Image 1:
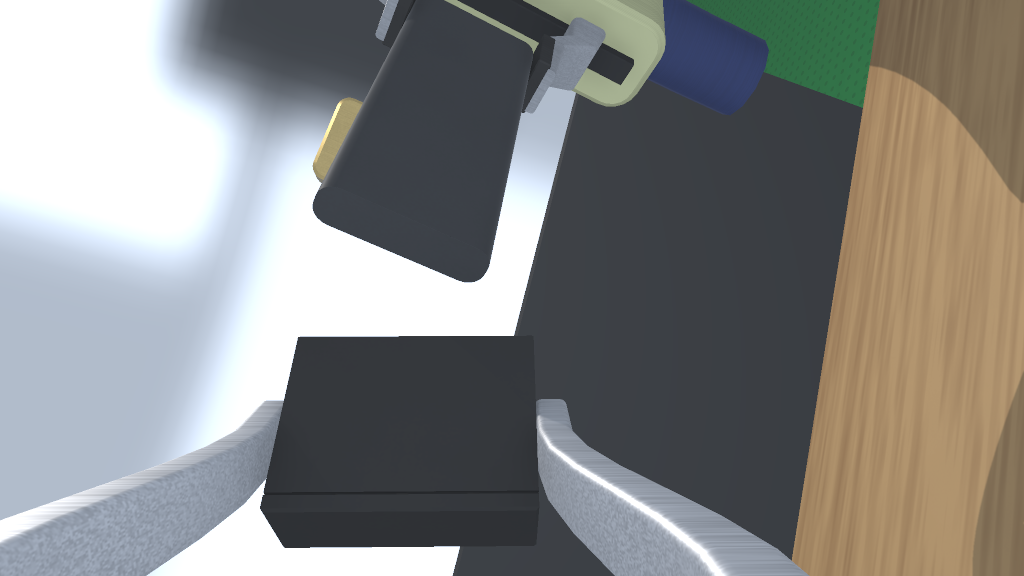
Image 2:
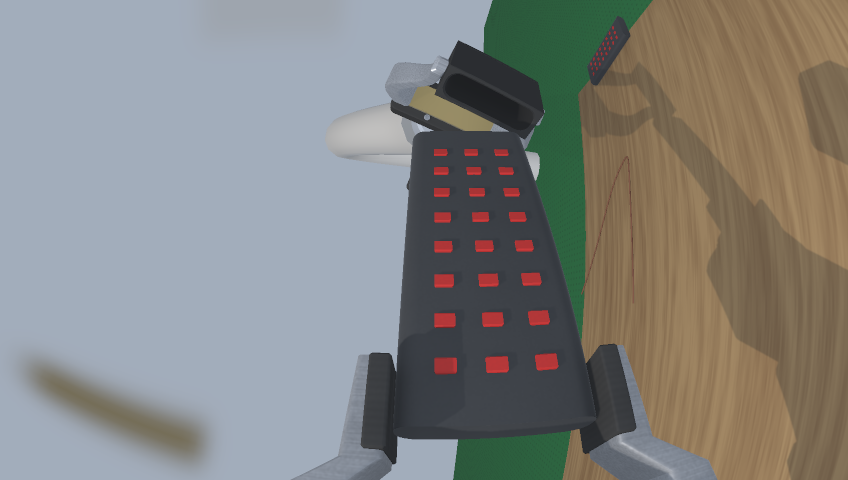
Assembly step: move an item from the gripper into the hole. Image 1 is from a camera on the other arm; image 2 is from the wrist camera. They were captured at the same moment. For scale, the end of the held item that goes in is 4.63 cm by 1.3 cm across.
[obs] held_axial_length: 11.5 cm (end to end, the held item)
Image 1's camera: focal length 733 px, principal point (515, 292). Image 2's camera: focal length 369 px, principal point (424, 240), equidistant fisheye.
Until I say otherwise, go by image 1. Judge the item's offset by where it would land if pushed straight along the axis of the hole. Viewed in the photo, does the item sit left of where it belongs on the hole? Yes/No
Yes

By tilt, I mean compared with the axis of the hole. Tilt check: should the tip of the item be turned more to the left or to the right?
right

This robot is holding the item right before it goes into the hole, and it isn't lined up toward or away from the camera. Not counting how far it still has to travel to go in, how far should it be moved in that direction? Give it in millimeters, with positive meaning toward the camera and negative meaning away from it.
-6 mm

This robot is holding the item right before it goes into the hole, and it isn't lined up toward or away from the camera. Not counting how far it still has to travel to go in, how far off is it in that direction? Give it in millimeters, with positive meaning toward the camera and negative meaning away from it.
+6 mm

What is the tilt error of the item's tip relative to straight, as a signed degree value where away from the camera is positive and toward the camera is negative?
-4°

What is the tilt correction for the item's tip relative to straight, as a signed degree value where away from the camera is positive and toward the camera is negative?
+4°
